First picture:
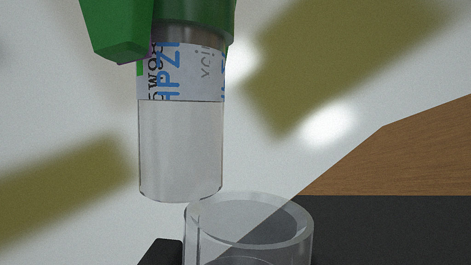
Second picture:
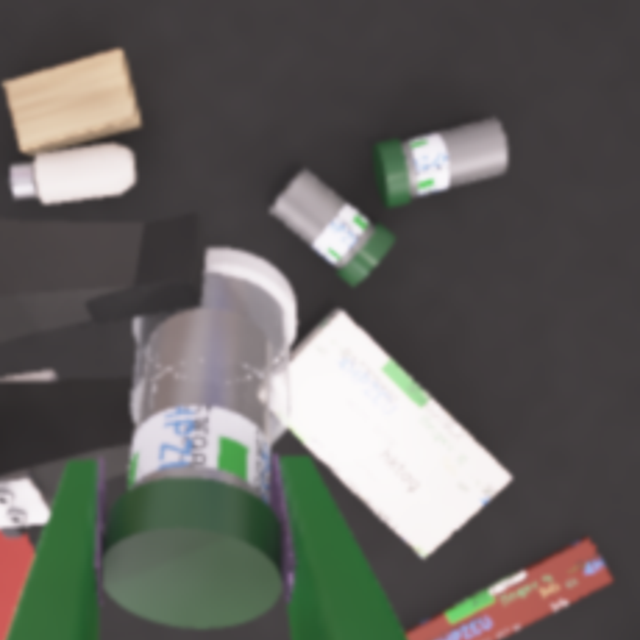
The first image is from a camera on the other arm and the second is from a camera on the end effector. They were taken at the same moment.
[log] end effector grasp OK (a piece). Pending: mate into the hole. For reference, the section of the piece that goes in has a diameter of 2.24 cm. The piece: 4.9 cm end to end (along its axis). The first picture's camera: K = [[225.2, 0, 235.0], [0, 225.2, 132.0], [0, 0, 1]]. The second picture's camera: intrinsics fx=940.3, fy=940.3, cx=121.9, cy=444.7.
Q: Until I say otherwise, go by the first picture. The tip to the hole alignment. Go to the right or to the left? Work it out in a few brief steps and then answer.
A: Tip at x=182, y=187, hole at x=247, y=211
Gap along the axis ≈ 3.0 mm
Pushed straight in, it lands at x=182, y=198
Its miss has a component of 66.0 px to the left
Scale that way ≈ 3.77 px/mm
Offset = 66.0 / 3.77 = 17.5 mm
Answer: right
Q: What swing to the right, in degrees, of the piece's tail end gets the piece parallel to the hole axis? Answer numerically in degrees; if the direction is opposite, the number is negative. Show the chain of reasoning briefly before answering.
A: Tip at x=182, y=187
30 mm back along its center line: x=182, y=77
If it were straight, that would be at x=186, y=78
The difference has a component of 3.7 px to the left
At about 3.84 px/mm, that's 3.7 / 3.84 = 1.0 mm
Its tail end leans asin(1.0 / 30) = 2° that way, so its tip points to the right
Answer: 2
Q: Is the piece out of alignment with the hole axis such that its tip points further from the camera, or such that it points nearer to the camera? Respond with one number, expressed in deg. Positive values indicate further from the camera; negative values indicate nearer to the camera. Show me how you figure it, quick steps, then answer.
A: Tip at x=182, y=187
30 mm back along its center line: x=182, y=77
If it were straight, that would be at x=186, y=78
The difference has a component of 0.6 px nearer to the camera
At about 0.79 px/mm, that's 0.6 / 0.79 = 0.8 mm
Its tail end leans asin(0.8 / 30) = 2° that way, so its tip points further from the camera
Answer: 2
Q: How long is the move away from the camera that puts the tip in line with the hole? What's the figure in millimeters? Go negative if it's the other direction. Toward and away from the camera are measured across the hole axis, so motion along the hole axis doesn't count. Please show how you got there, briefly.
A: The first picture: tip at x=182, y=187, hole at x=247, y=211
The second picture: tip at x=209, y=352, hole at x=210, y=410
Let g be the gap along the axis, d the offset away from the first picture's camera, and s the offset to the right in the first picture
s ≈ -17.5 mm
In the first picture it looks 4.7 mm out along the axis: 0.91 g + 0.4 d + 0.07 s = 4.7
In the second picture it looks -0.6 mm across the axis (right is positive): 0.9 d + 0.43 s = -0.6
Solving: g = 3.1 mm, d = 7.7 mm
Answer: -7.7
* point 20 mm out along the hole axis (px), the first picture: x=252, y=132
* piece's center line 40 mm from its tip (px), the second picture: x=193, y=532
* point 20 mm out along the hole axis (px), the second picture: x=208, y=490
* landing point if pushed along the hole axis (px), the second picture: x=210, y=340
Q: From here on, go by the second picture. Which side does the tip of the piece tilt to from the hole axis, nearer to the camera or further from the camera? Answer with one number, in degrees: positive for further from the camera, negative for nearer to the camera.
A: 1
